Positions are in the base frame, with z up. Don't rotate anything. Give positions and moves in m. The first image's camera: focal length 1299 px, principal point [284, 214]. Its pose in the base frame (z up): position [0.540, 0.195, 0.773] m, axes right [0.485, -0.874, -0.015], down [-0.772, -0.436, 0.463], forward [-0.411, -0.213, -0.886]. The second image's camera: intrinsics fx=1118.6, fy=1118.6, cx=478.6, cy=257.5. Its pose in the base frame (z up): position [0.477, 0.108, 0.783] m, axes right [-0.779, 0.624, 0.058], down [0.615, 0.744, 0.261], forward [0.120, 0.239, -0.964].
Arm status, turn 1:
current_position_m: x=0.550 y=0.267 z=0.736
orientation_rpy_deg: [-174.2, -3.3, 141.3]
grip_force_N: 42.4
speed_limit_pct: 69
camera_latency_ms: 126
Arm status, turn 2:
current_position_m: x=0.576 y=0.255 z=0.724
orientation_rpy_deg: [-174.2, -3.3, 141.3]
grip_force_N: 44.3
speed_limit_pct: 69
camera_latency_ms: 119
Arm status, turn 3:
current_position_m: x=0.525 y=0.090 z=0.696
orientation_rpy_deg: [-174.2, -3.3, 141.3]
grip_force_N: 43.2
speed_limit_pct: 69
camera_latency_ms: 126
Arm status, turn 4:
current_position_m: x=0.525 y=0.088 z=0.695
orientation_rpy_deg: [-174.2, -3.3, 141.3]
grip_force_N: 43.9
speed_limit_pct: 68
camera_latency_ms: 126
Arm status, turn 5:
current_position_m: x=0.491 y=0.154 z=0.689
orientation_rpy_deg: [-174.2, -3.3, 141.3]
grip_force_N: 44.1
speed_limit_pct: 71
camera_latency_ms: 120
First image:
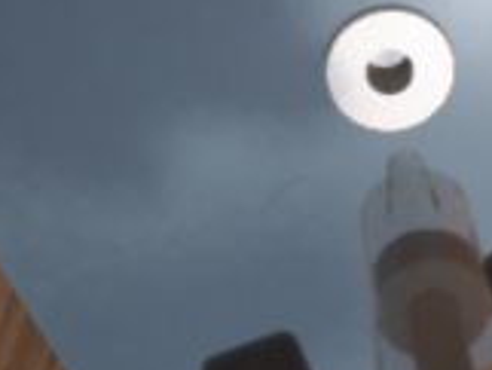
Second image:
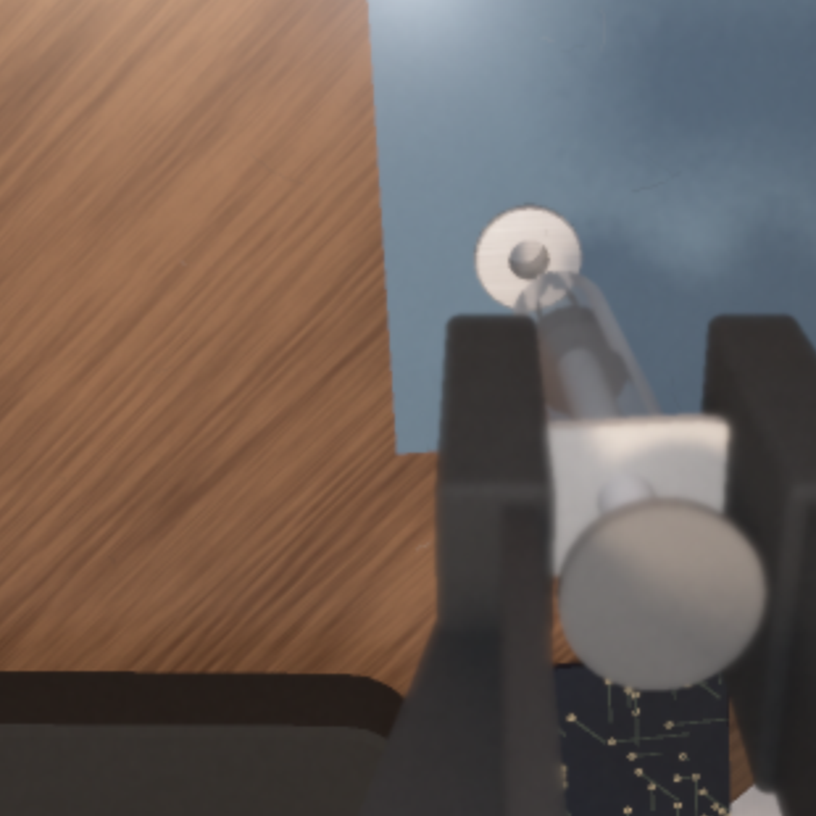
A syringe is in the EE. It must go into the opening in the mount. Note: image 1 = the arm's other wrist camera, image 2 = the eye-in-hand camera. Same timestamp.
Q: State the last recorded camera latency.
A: 120 ms

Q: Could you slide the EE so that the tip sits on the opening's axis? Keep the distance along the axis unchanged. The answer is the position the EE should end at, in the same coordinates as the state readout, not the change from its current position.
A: x=0.493 y=0.156 z=0.689
